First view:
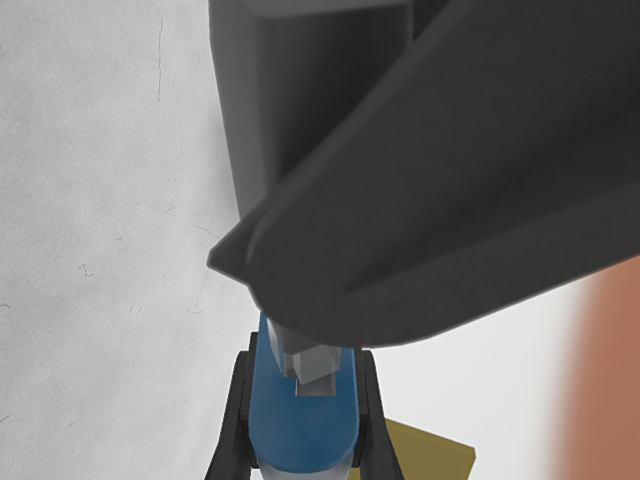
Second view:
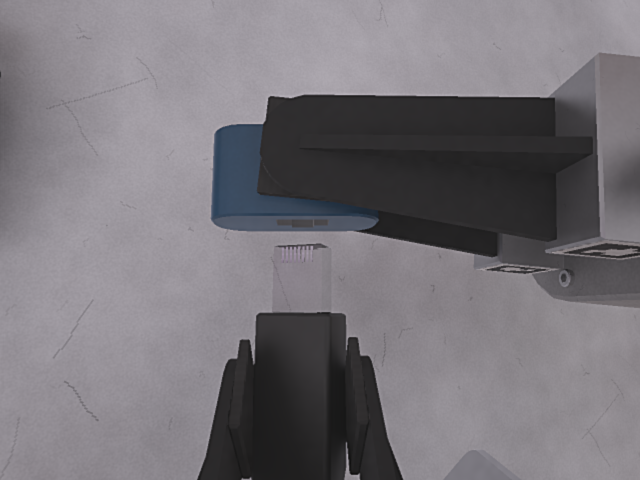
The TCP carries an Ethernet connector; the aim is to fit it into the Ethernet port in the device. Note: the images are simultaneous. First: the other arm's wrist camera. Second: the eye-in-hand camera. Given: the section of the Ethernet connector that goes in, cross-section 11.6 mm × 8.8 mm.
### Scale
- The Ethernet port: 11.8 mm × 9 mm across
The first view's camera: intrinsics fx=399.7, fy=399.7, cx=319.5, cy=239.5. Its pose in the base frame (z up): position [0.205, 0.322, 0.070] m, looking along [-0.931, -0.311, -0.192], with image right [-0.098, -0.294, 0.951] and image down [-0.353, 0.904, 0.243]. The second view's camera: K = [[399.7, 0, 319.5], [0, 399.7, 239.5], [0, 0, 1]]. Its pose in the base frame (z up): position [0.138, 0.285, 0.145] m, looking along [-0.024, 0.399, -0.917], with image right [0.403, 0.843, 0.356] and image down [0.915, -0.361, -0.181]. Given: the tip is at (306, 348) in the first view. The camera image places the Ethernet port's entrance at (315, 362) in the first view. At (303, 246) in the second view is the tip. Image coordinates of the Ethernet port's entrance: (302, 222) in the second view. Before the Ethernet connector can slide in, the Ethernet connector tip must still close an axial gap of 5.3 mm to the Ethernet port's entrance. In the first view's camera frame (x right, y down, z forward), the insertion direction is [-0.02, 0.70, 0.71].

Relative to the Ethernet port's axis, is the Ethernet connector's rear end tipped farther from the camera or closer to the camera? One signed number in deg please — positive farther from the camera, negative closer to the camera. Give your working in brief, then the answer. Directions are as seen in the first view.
Tip at (306, 348)
50 mm back along its center line: (300, 27)
If it were straight, that would be at (301, 30)
The difference has a component of 3.3 px farther from the camera
At about 4.22 px/mm, that's 3.3 / 4.22 = 0.8 mm
Its rear end leans asin(0.8 / 50) = 1° that way, so its tip points closer to the camera
=> 1
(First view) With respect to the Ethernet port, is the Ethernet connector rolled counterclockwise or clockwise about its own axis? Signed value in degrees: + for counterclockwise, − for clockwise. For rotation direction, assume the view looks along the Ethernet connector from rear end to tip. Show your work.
Across its tip, its midline runs from (282, 357) to (330, 339)
Matched to the Ethernet port, that would run from (280, 348) to (332, 348)
So it's rolled about 23° counterclockwise
=> 23
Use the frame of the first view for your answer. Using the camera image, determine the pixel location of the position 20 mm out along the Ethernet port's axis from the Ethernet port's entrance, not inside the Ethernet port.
(316, 295)
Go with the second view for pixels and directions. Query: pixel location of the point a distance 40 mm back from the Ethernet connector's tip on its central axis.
(300, 432)
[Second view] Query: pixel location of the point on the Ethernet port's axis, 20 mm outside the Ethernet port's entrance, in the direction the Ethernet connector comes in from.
(302, 311)
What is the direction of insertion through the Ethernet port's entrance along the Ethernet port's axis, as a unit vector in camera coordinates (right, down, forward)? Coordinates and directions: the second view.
[-0.01, -0.99, 0.17]
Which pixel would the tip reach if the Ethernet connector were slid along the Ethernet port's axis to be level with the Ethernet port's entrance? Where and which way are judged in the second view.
(303, 224)
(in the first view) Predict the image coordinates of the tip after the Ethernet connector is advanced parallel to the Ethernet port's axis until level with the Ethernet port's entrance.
(306, 363)
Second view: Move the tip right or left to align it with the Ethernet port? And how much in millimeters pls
left, 0.1 mm
